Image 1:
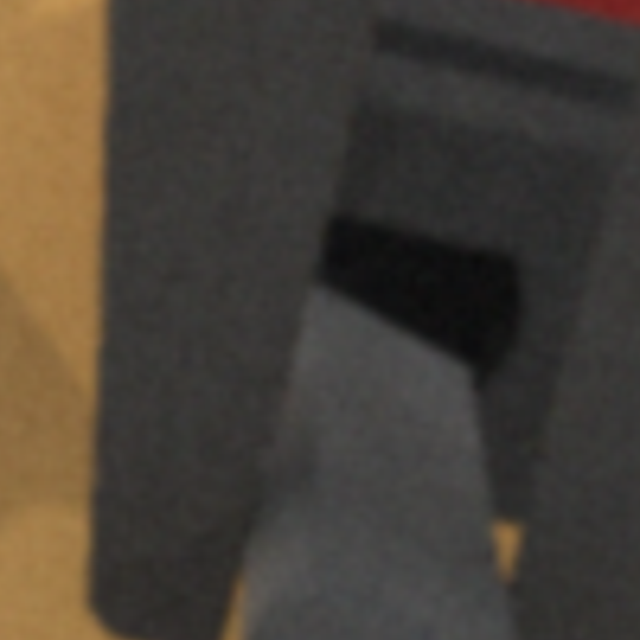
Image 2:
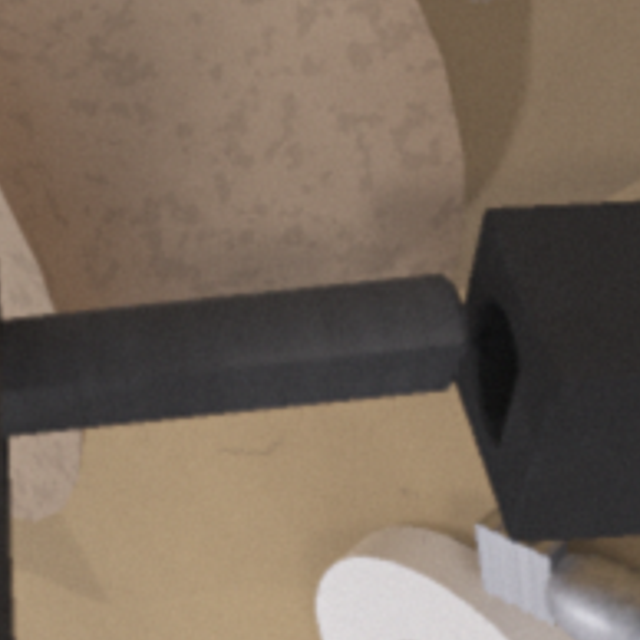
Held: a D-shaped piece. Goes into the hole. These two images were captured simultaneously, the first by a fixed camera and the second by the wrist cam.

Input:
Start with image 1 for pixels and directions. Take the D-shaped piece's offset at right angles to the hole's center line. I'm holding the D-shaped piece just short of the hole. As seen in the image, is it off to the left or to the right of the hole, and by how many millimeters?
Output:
To the left, 2.1 mm
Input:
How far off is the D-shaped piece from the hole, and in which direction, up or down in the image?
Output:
3.4 mm down
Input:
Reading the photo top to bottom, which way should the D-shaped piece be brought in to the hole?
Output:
Toward the top
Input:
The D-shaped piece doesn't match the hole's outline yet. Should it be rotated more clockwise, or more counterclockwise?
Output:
It should be rotated more counterclockwise.
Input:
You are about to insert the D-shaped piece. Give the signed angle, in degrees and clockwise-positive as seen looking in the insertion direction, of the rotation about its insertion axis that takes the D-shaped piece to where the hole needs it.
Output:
-16.1°
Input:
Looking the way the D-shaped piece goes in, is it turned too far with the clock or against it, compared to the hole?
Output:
With it
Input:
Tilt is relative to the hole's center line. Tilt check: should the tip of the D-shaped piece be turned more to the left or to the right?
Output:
right
